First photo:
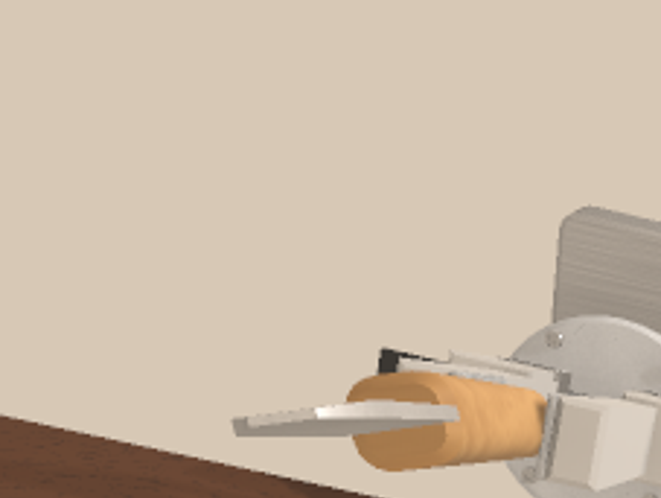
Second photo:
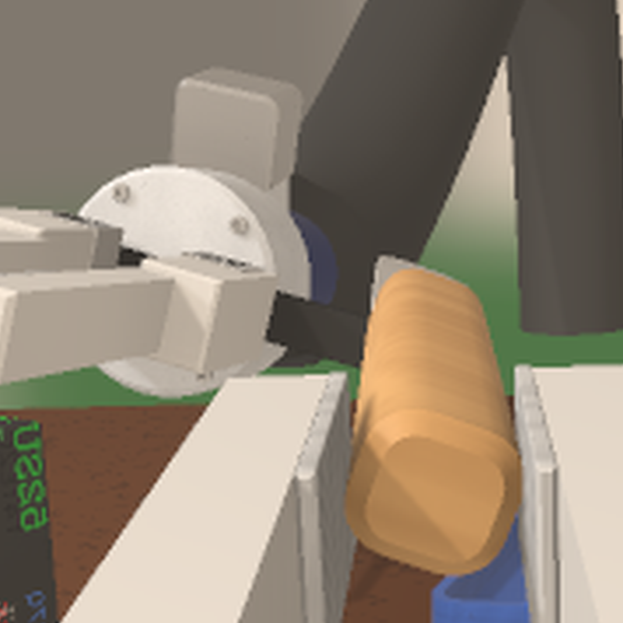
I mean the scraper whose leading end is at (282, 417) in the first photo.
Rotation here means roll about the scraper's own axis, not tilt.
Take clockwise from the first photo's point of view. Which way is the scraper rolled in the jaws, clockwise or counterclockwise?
Counterclockwise
